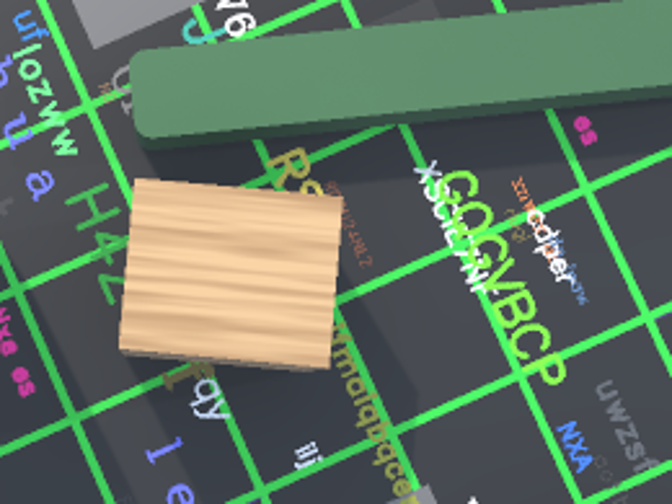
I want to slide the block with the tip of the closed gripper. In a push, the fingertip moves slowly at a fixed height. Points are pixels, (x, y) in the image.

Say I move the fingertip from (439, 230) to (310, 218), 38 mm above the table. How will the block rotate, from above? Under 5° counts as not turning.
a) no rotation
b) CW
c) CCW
c
